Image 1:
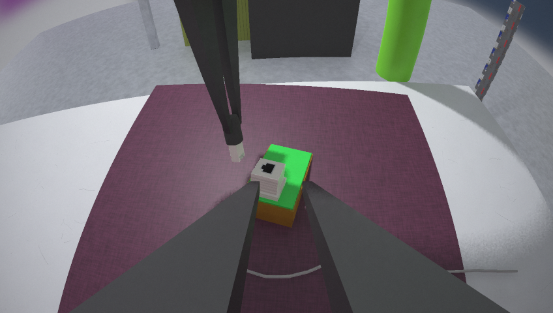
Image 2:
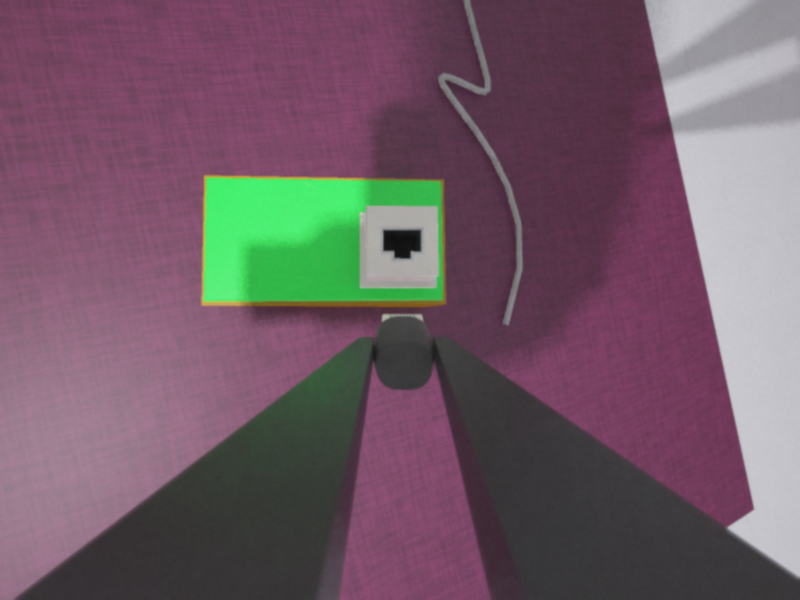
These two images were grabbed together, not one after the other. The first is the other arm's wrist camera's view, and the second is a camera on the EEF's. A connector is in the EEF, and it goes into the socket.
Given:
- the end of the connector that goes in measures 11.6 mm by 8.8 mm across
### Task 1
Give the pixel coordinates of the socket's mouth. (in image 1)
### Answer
[268, 168]

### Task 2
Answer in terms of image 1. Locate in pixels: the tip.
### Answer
[238, 158]

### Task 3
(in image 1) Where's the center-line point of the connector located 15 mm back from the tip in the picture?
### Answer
[234, 142]

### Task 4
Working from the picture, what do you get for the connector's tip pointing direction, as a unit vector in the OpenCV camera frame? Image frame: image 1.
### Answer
[0.14, 0.89, 0.44]

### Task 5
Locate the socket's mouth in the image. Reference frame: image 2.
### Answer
[402, 240]

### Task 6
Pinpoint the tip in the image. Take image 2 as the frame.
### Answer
[402, 324]

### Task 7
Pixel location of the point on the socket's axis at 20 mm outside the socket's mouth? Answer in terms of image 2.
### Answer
[409, 225]

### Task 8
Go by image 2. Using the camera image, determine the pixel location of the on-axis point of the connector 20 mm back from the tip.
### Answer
[403, 344]

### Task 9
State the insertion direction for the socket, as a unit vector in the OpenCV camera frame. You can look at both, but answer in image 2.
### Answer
[-0.08, 0.07, 0.99]

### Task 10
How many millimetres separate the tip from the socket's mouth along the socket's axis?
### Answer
1.6 mm

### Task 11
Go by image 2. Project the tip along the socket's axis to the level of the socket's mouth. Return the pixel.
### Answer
[401, 324]

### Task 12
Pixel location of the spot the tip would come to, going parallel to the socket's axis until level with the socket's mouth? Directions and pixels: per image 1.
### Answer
[238, 160]

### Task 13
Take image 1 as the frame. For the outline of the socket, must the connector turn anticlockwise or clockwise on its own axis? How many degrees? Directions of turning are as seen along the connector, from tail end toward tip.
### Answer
0.0°

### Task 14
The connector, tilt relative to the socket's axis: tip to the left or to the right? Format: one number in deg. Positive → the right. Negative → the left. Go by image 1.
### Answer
12.2

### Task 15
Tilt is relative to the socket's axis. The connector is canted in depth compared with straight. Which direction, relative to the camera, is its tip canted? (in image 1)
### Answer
Toward the camera

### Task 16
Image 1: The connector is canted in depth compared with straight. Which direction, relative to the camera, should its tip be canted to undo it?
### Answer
Away from the camera

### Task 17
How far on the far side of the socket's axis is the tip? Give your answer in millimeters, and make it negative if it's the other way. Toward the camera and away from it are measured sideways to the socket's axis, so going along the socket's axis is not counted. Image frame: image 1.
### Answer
9.0
